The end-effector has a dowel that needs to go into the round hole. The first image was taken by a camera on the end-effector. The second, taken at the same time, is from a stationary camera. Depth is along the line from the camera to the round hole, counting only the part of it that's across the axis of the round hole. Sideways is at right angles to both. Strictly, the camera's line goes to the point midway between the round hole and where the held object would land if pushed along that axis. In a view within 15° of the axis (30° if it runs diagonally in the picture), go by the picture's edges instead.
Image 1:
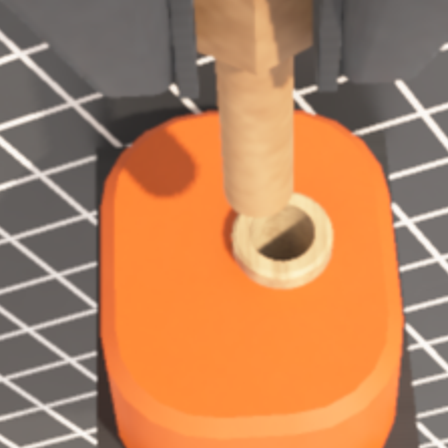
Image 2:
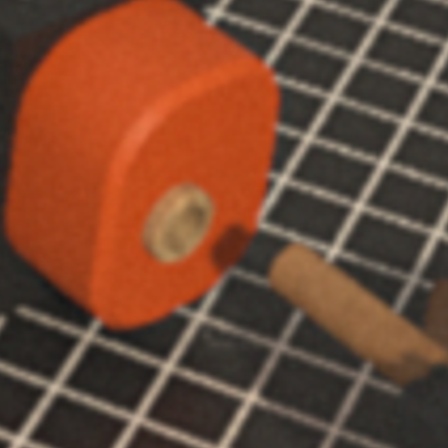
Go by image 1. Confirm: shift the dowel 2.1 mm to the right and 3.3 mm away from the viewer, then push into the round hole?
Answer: Yes. It's already straight, so go ahead.
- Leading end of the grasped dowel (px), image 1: (258, 187)
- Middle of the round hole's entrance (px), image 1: (282, 232)
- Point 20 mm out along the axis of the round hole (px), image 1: (281, 117)
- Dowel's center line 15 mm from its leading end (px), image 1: (255, 93)
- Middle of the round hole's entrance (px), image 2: (185, 229)
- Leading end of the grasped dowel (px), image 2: (288, 265)
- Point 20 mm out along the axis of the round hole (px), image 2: (309, 325)
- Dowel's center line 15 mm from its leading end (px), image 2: (385, 340)
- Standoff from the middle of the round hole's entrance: 13.9 mm
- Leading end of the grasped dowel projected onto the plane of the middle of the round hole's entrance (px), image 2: (202, 200)
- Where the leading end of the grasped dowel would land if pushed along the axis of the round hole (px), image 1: (260, 263)
